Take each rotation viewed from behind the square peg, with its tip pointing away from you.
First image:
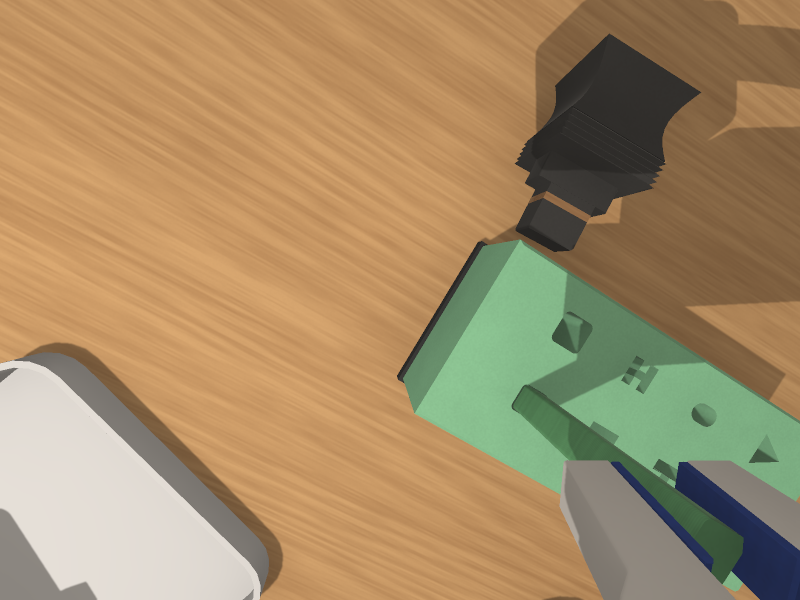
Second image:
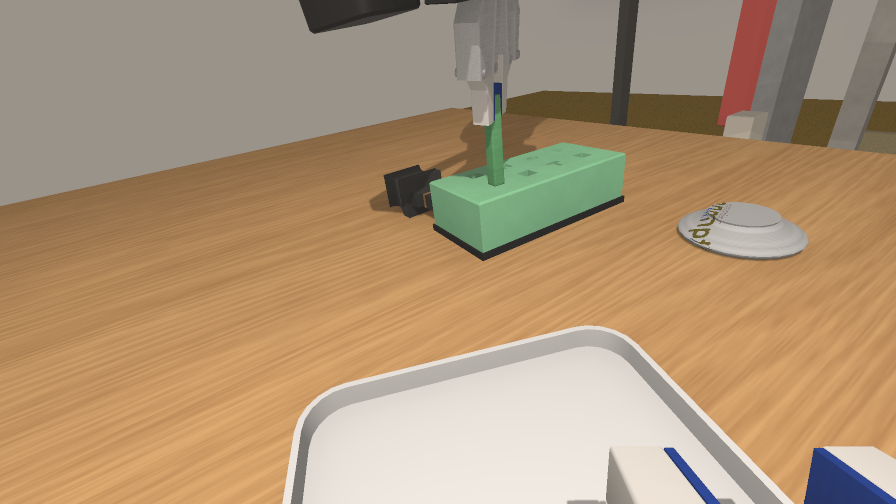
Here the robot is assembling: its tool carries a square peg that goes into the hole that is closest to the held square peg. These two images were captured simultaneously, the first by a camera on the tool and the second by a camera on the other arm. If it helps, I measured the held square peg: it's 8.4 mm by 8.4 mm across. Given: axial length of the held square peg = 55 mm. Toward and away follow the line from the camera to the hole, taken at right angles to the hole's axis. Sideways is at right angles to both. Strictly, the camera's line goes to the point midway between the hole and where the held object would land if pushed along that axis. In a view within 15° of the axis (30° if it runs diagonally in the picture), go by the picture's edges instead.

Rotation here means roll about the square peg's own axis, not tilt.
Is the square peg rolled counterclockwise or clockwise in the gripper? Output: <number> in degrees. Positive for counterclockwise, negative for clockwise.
-31
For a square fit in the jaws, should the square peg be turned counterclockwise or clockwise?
Counterclockwise
